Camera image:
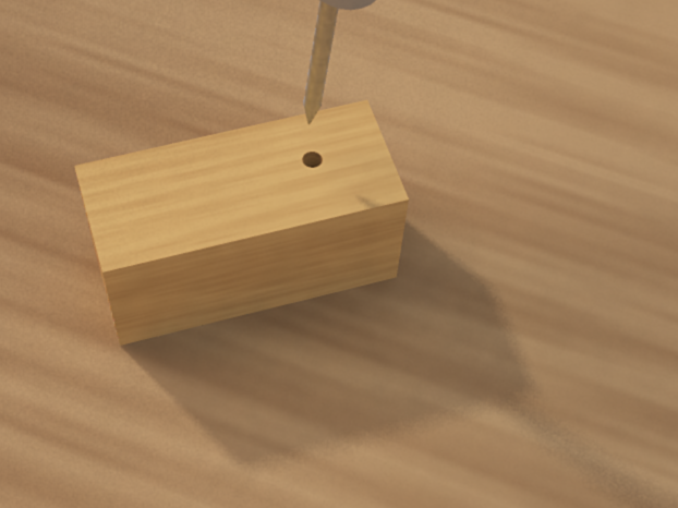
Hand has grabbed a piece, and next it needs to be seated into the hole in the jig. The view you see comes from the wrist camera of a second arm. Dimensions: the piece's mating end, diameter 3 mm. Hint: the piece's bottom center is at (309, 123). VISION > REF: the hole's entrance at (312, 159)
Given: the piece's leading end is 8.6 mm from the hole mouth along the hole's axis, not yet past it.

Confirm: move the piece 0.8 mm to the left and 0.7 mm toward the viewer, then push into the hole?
No. That move goes the wrong way. Swing the piece's upper end 6 degrees to the left and 6 degrees toward the viewer, pivoting on its bottom. Shift the piece 0.8 mm to the right and 0.7 mm toward the viewer. Then slide it straight in.
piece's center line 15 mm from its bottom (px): (320, 53)
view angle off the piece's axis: 46 degrees
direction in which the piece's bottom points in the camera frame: [-0.11, 0.54, 0.83]
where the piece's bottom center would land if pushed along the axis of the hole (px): (307, 156)
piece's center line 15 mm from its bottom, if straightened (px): (311, 60)
